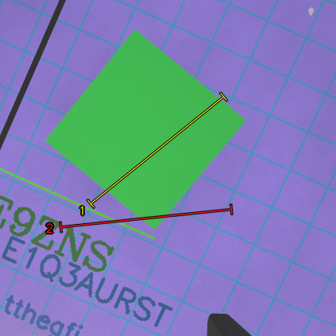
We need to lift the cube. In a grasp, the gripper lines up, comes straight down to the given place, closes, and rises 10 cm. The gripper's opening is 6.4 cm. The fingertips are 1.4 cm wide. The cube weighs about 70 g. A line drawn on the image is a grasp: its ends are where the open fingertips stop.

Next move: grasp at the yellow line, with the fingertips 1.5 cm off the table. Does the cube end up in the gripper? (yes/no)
yes
